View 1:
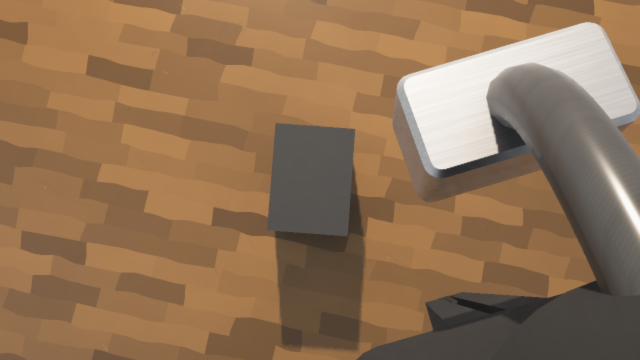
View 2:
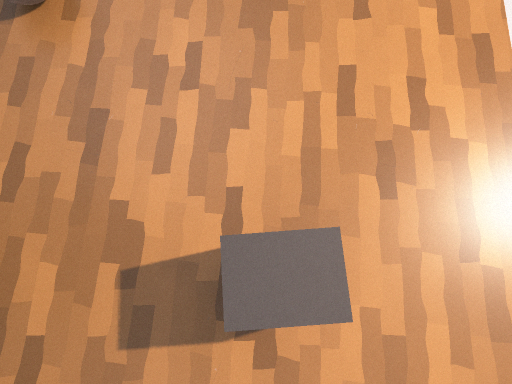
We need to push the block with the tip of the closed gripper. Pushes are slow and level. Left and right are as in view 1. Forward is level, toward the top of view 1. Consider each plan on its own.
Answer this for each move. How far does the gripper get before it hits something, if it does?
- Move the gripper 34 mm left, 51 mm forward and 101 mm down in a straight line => About 109 mm
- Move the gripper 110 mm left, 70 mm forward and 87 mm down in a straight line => All the way
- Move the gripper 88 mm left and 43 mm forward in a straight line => All the way
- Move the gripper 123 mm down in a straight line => All the way
